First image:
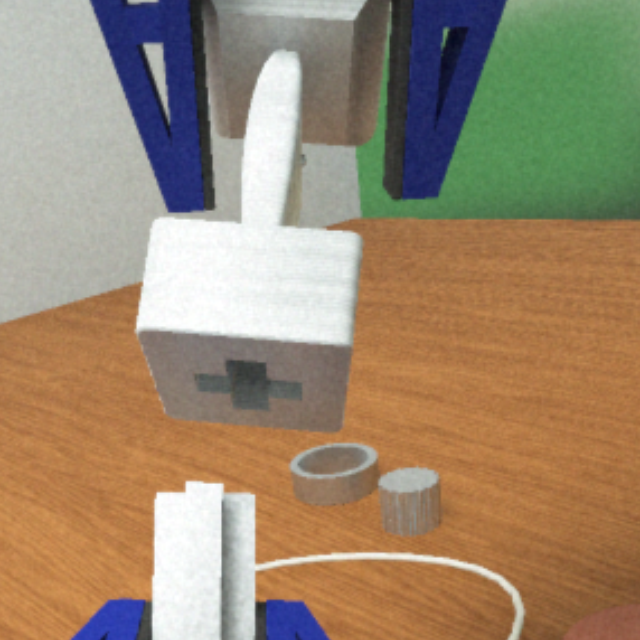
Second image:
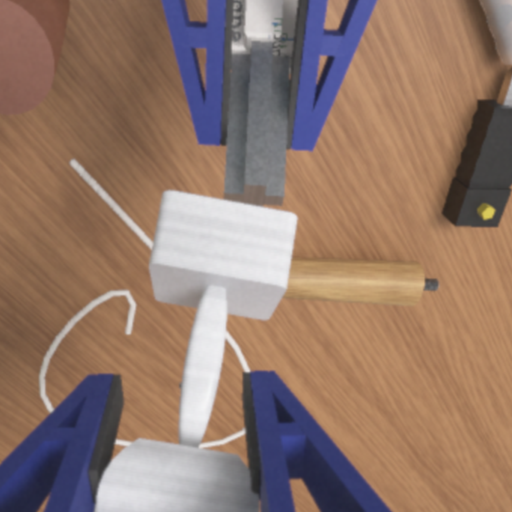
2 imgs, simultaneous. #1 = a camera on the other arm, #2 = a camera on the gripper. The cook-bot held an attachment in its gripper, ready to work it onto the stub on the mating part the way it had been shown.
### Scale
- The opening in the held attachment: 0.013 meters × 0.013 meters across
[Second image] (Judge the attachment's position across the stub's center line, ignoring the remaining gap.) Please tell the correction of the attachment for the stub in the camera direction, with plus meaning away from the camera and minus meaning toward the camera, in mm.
+9.9 mm
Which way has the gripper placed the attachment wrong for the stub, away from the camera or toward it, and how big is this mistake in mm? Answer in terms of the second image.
Toward the camera, 9.9 mm.
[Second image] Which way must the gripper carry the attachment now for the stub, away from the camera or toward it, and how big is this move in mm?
Away from the camera, 9.9 mm.
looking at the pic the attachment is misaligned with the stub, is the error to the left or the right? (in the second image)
to the left
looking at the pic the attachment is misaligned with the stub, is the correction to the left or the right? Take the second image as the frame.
to the right
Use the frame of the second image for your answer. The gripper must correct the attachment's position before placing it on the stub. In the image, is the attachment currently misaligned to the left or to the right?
To the left
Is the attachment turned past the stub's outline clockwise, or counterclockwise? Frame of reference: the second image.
clockwise
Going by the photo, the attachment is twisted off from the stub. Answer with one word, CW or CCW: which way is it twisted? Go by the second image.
CW
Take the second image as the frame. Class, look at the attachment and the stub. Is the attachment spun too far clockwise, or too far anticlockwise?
clockwise
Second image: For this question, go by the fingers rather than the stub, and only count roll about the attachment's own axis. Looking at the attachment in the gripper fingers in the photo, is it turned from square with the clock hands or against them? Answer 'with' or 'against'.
with
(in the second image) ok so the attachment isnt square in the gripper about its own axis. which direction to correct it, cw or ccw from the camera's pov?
ccw
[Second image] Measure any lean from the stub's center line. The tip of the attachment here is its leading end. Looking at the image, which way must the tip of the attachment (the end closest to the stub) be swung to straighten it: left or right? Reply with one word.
left
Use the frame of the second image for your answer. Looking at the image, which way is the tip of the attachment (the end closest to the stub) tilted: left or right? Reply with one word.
right
